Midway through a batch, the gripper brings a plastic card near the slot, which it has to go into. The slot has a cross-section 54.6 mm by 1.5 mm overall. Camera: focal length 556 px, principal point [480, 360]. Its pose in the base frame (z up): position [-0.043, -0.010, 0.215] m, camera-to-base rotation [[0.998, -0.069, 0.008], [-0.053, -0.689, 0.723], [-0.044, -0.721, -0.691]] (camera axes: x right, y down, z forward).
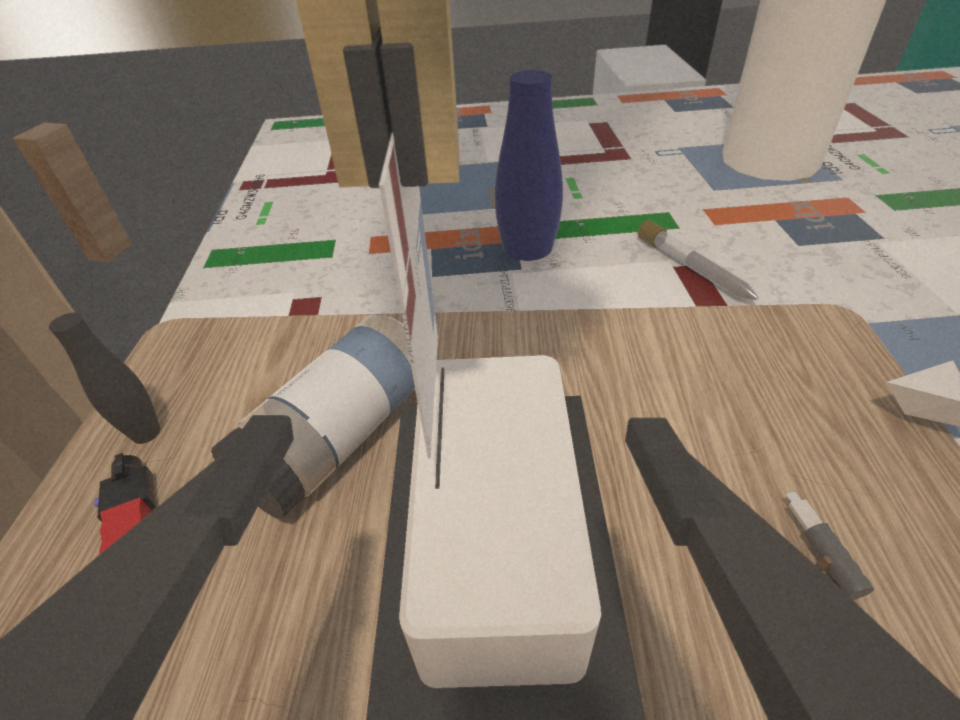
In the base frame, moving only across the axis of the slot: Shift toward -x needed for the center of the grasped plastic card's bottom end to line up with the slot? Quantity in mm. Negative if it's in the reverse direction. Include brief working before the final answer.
Move to the right ≈ 0.8 mm, along [0.99, 0.11, 0.00]
Move away from the viewer ≈ 0.4 mm, along [-0.11, 0.99, 0.00]
x: 0.8 × 0.99 + 0.4 × -0.11 = 0.7 mm
Answer: -0.7
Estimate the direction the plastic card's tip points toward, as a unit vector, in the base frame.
[0.00, 0.00, -1.00]
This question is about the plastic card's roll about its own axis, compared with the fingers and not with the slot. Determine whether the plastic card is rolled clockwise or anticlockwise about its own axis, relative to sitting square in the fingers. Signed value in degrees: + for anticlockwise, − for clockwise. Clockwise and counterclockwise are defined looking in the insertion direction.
0
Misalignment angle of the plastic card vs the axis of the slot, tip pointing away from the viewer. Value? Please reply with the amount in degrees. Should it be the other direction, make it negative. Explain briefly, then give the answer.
Tip at [433, 391]
50 mm back along its center line: [414, 263]
If it were straight, that would be at [414, 263]
The difference has a component of 0.3 px toward the viewer
At about 2.09 px/mm, that's 0.3 / 2.09 = 0.1 mm
Its top leans asin(0.1 / 50) = 0° that way
Answer: 0
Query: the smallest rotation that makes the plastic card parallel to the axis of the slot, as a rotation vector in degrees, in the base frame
[0, 0, 0]
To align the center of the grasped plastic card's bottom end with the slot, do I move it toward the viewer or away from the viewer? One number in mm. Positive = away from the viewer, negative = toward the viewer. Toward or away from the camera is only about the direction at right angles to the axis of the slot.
0.4
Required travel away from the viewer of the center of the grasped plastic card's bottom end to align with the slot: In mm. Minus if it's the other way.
0.4
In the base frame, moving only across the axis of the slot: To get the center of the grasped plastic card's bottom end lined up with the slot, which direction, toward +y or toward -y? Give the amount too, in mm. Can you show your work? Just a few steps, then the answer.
Move to the right ≈ 0.8 mm, along [0.99, 0.11, 0.00]
Move away from the viewer ≈ 0.4 mm, along [-0.11, 0.99, 0.00]
y: 0.8 × 0.11 + 0.4 × 0.99 = 0.5 mm
Answer: +y, 0.5 mm
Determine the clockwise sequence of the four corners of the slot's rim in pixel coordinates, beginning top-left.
[440, 369], [444, 369], [439, 486], [435, 486]
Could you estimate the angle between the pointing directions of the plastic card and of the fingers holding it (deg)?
0°
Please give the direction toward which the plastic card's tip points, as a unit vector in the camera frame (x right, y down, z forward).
[0.04, 0.72, 0.69]
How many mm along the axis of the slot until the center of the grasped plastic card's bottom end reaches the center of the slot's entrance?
16.3 mm
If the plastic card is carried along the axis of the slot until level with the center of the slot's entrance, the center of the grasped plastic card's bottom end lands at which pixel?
[438, 423]
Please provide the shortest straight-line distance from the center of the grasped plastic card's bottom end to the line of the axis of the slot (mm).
0.9 mm
